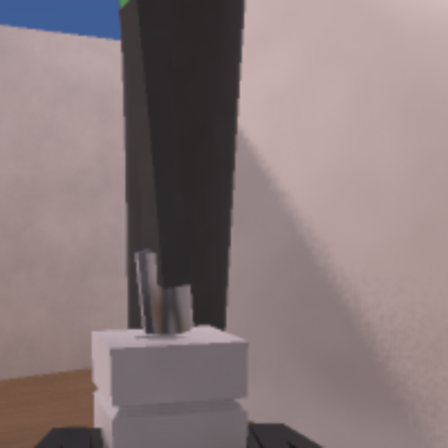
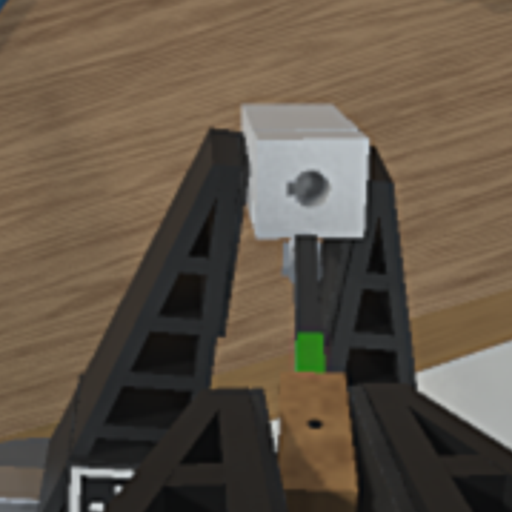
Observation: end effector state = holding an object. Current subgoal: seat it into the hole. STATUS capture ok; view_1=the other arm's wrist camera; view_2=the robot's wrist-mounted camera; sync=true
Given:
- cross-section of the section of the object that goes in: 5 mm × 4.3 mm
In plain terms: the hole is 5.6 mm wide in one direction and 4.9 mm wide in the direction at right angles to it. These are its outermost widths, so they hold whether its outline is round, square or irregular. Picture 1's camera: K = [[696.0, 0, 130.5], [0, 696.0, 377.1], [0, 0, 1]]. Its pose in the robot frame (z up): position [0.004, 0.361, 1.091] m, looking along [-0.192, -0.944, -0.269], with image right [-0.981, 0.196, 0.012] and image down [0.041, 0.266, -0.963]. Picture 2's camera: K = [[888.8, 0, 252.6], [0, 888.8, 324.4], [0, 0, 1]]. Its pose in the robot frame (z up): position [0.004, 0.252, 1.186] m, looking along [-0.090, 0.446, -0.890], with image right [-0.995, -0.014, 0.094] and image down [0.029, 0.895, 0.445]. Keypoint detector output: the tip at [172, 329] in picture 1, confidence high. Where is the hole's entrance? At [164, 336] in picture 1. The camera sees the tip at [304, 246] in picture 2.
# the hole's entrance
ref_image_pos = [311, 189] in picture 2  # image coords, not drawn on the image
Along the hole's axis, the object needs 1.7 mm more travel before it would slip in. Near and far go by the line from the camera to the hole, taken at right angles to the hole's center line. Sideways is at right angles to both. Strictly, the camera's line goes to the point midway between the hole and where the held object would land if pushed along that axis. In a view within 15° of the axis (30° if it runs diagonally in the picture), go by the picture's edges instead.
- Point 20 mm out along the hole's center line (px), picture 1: [162, 147]
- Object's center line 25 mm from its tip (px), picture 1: [147, 56]
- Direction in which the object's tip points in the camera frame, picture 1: [0.10, 0.94, 0.33]
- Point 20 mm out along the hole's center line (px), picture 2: [336, 232]
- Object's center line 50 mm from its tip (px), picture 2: [313, 488]
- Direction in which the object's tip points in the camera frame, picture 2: [0.03, -0.48, 0.88]
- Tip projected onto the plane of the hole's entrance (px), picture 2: [302, 242]
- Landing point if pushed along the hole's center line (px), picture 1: [172, 346]
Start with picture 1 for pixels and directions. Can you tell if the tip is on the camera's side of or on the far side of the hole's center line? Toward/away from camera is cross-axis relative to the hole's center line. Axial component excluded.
Camera's side
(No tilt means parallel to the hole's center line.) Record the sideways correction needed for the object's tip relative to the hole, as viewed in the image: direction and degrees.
Left, 4.4°
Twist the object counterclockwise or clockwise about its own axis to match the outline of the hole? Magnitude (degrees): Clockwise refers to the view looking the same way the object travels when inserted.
0.0°
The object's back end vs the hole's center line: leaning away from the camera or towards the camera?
Towards
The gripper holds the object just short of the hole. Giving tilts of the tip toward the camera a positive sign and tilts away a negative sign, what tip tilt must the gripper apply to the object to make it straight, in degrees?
+8.0°
